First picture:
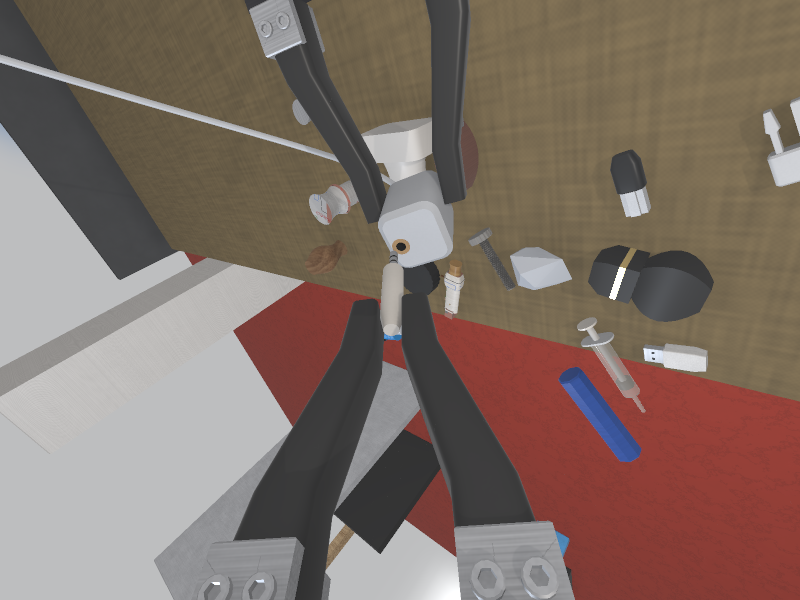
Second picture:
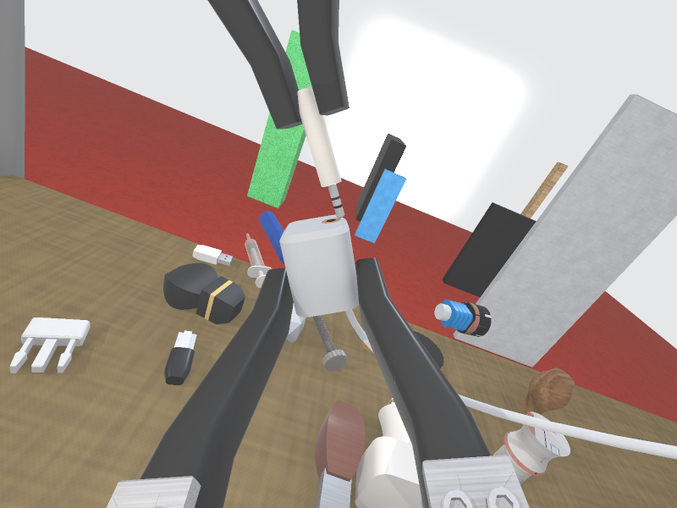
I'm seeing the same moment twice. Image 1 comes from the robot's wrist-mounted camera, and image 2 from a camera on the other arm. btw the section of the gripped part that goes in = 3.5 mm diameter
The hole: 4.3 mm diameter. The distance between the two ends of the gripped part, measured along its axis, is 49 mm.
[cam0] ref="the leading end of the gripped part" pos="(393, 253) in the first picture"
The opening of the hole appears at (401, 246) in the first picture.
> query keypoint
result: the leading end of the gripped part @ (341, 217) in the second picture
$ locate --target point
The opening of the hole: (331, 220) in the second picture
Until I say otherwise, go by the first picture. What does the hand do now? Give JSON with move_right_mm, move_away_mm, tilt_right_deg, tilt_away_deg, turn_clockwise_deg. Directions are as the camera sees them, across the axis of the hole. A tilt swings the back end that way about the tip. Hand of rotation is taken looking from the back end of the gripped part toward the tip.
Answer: {"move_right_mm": 2.4, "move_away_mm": -4.1, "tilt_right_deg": -6, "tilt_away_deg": 4, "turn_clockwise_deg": 0}
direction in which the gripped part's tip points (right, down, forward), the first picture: [0.00, -0.62, 0.79]
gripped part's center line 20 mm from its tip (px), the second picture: (327, 169)
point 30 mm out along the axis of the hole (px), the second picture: (317, 143)
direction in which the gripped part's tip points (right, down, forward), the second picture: [0.28, 0.91, 0.32]
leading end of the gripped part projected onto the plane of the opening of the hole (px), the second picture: (341, 217)
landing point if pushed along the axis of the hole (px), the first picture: (393, 253)
